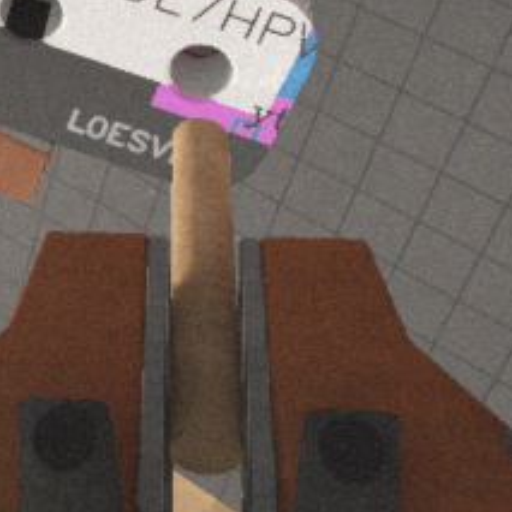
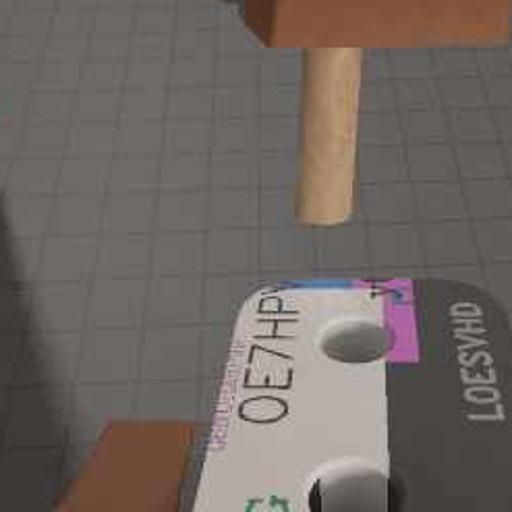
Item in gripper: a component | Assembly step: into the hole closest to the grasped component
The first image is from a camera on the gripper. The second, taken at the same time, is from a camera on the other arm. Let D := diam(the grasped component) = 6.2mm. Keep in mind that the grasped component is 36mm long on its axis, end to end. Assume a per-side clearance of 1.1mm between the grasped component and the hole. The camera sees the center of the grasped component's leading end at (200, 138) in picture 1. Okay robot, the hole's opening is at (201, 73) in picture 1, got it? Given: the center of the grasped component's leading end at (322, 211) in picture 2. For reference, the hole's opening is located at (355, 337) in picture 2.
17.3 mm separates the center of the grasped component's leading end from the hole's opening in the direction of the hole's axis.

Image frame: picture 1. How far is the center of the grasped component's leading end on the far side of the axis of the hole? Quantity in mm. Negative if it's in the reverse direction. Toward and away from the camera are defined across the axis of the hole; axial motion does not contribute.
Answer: -3.5
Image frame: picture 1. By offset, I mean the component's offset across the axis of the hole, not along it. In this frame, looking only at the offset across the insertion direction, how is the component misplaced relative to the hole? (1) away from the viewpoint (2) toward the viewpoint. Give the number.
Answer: 2
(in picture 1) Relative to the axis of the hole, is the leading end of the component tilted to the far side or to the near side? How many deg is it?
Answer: 5° to the near side
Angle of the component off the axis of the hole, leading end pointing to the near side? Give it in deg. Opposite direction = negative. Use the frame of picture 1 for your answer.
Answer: 5
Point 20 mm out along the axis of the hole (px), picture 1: (202, 179)
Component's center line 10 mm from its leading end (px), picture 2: (327, 126)
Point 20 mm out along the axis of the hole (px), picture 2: (351, 183)
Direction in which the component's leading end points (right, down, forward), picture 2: [-0.05, 0.96, 0.28]
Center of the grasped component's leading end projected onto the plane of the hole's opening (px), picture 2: (327, 345)
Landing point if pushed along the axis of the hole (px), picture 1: (199, 50)
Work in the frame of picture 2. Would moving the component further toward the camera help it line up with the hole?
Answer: No
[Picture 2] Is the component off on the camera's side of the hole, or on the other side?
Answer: the camera's side
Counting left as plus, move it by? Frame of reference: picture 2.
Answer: -3.3 mm
